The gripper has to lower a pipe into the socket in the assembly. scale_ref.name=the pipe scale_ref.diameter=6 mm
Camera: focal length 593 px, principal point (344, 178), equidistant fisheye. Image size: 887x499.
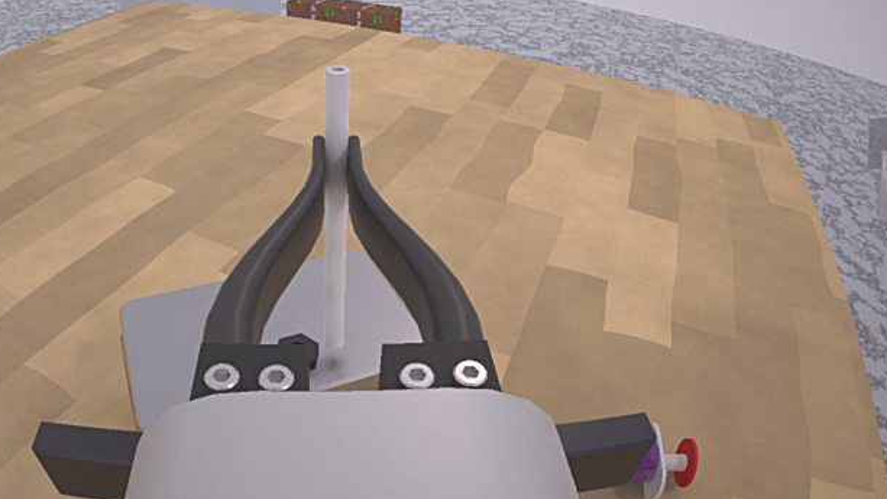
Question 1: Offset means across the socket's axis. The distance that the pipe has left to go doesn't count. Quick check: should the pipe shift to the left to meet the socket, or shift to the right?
It should shift to the left.
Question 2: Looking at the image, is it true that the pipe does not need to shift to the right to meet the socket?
Yes
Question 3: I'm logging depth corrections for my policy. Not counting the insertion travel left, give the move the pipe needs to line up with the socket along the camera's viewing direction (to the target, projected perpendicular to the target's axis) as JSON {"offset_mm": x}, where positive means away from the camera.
{"offset_mm": -1.6}
